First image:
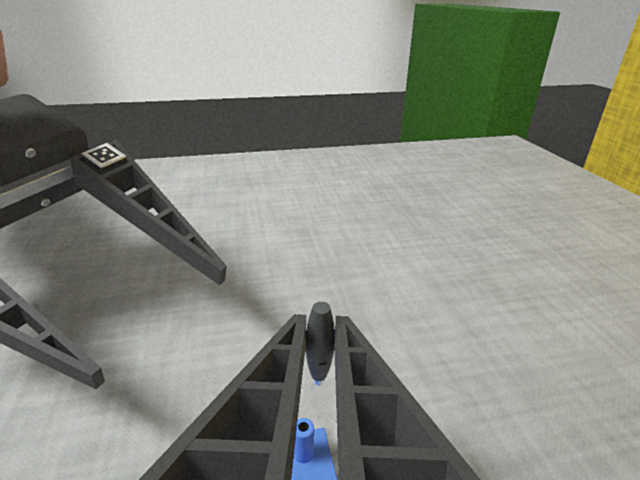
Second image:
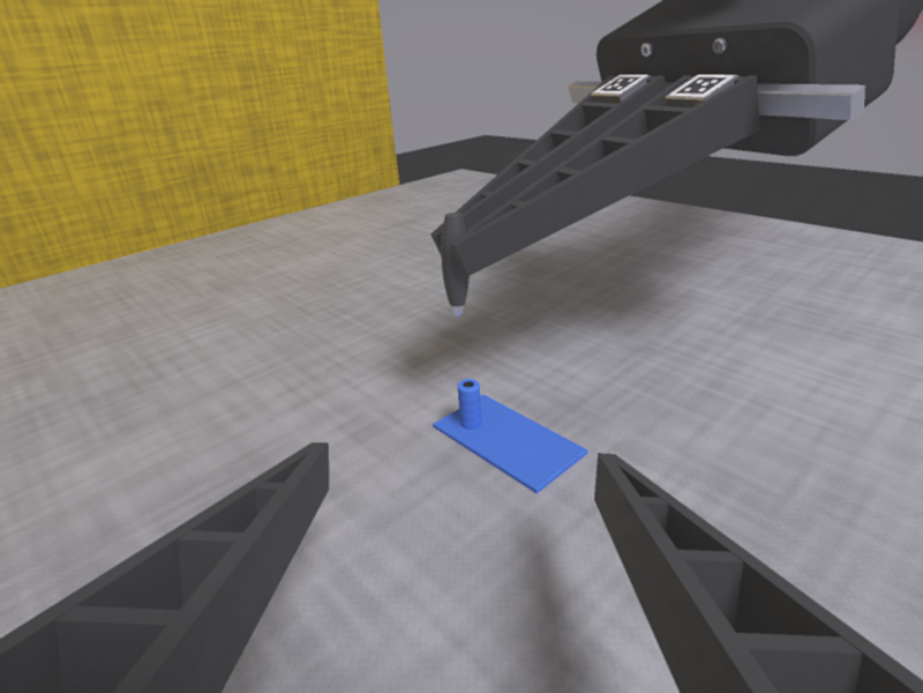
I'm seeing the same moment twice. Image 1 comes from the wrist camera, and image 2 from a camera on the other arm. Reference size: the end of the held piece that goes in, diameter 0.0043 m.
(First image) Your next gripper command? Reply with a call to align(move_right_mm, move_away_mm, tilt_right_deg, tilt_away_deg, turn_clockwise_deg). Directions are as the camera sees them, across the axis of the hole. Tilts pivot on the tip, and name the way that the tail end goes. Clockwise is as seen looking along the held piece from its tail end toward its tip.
align(-5.9, 0.9, -1, 2, 0)
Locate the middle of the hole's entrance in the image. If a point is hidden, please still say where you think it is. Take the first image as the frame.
x=303, y=426
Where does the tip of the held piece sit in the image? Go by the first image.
x=318, y=383
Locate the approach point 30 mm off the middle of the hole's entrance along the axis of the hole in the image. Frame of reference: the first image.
x=302, y=375
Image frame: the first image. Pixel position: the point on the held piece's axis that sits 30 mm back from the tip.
x=320, y=323
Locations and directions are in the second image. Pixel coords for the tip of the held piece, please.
x=457, y=315
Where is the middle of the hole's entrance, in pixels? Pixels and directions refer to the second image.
x=468, y=384
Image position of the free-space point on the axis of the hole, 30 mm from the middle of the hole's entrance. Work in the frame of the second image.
x=463, y=313
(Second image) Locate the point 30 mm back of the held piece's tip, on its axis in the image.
x=454, y=235
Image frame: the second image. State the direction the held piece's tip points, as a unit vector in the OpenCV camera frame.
[0.04, 0.89, 0.45]
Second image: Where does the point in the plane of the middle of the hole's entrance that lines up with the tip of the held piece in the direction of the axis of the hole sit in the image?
x=462, y=377
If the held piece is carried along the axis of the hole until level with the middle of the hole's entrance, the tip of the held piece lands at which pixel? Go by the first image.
x=318, y=428
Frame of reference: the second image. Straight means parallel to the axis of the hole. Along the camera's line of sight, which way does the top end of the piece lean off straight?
Away from the camera
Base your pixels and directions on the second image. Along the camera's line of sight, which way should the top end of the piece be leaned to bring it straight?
Toward the camera
